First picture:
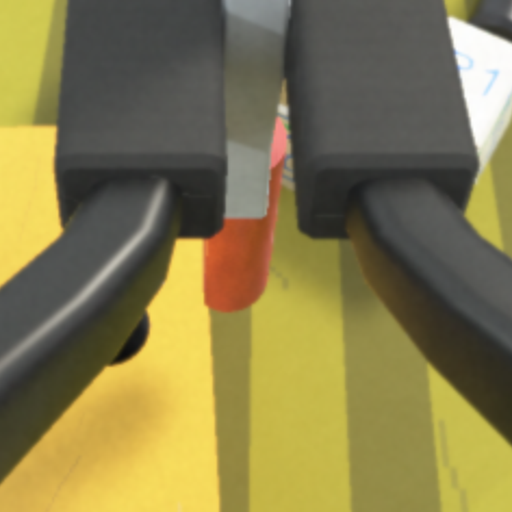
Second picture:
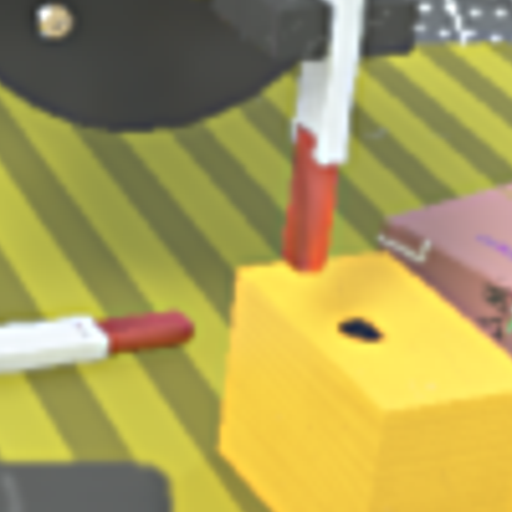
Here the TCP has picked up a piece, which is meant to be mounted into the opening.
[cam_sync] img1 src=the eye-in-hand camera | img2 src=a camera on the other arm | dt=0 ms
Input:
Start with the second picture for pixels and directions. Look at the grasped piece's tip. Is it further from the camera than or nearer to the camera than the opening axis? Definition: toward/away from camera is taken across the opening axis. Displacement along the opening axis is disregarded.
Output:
Nearer
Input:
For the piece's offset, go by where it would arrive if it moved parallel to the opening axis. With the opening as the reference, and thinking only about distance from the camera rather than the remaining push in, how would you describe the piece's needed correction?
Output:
Further from the camera
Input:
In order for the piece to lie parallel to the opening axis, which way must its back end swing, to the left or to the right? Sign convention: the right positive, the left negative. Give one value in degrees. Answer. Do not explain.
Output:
1
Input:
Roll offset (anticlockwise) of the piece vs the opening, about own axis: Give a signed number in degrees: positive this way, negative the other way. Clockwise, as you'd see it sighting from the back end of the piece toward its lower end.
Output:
-2
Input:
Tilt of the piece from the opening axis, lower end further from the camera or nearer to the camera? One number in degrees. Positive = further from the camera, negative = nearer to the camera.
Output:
0
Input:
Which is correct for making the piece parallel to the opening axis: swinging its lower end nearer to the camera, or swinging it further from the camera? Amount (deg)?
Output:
0 deg
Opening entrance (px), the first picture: (107, 325)
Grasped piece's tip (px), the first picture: (225, 283)
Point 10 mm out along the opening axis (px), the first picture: (103, 267)
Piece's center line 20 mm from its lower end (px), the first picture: (238, 138)
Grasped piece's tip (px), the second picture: (305, 266)
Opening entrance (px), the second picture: (363, 330)
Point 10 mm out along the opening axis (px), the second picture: (373, 266)
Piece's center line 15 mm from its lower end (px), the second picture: (316, 164)
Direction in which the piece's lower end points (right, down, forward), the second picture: [-0.11, 0.83, 0.54]
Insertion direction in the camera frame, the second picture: [-0.12, 0.83, 0.55]
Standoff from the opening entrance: 10.3 mm
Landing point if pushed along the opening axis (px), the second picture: (296, 332)
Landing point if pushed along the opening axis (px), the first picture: (221, 343)
